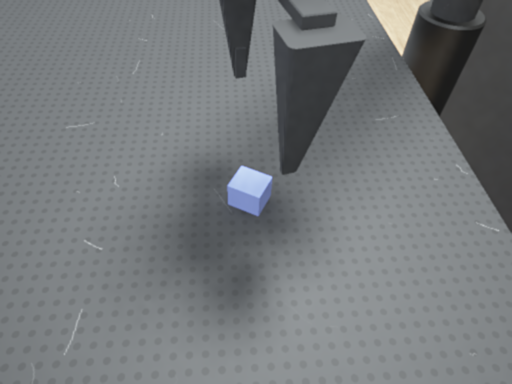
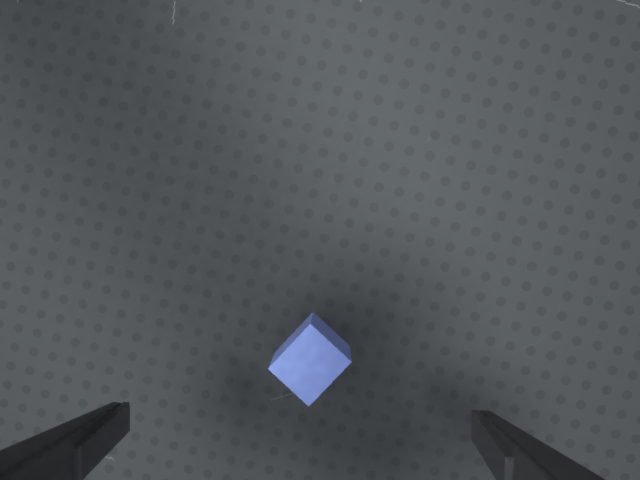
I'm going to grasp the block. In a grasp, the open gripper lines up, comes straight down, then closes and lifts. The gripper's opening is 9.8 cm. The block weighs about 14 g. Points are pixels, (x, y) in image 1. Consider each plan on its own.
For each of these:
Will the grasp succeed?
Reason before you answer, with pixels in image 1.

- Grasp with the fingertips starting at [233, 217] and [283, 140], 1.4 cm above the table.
Way in: clear.
The fingers overlap it by 0.9 cm from their tips.
Width at the pads: 2.3 cm
Once gripped, the pads press on it head-on.
Weight: about 14 g
Center of mass: [249, 190], 0.2 cm horizontally from the middle of where it's gripped
The pads can hold that.
Answer: Yes

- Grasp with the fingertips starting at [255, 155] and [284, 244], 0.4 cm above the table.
Way in: clear.
The fingers overlap it by 1.9 cm from their tips.
They meet a corner or a slope.
That's too steep for friction to hold.
Answer: No

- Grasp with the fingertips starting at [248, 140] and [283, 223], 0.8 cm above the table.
Way in: clear.
The fingers overlap it by 1.5 cm from their tips.
They only catch its edge, so the first finger pushes it aside.
Answer: No

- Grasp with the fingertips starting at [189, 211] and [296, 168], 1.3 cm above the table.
Way in: clear.
The fingers overlap it by 1.0 cm from their tips.
Width at the pads: 3.1 cm
Once gripped, the pads press on it about 10° from head-on.
Weight: about 14 g
Center of mass: [249, 190], 0.3 cm horizontally from the middle of where it's gripped
The pads can hold that.
Answer: Yes

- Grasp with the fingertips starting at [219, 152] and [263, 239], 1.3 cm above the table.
Way in: clear.
The fingers overlap it by 1.0 cm from their tips.
They meet a corner or a slope.
That's too steep for friction to hold.
Answer: No

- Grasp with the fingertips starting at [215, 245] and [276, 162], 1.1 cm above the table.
Way in: clear.
The fingers overlap it by 1.2 cm from their tips.
Width at the pads: 2.4 cm
Once gripped, the pads press on it head-on.
Weight: about 14 g
Center of mass: [249, 190], 0.4 cm horizontally from the middle of where it's gripped
The pads can hold that.
Answer: Yes

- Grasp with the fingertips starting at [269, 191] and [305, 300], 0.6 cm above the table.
Way in: a finger hits the block at [265, 178].
Answer: No

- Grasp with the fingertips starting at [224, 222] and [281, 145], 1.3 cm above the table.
Way in: clear.
The fingers overlap it by 1.0 cm from their tips.
Width at the pads: 2.4 cm
Once gripped, the pads press on it head-on.
Weight: about 14 g
Center of mass: [249, 190], 0.1 cm horizontally from the middle of where it's gripped
The pads can hold that.
Answer: Yes
